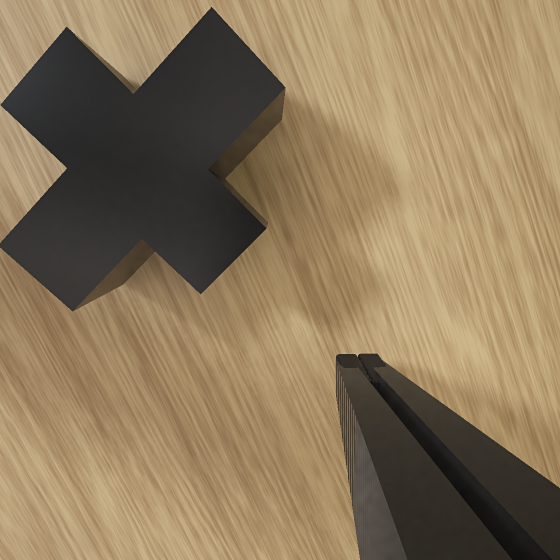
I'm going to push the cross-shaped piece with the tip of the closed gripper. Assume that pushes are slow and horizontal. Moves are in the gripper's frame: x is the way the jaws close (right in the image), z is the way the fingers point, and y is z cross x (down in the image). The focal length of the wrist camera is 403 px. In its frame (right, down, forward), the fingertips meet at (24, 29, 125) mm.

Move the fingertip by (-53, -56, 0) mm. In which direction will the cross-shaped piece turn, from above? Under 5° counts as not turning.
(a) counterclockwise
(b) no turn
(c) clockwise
b
